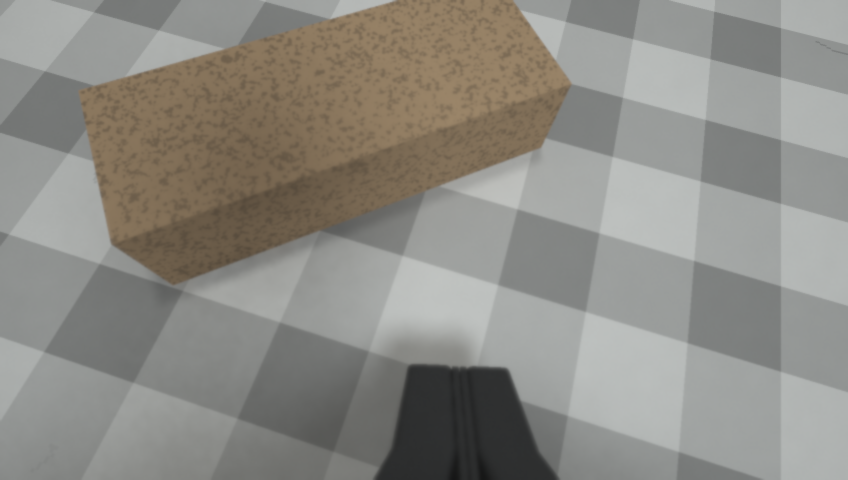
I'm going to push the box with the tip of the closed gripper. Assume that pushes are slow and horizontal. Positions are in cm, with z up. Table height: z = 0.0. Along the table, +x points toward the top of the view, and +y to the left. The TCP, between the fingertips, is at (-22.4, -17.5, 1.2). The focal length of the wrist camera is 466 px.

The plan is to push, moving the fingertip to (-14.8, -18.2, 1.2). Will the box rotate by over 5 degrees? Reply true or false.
true
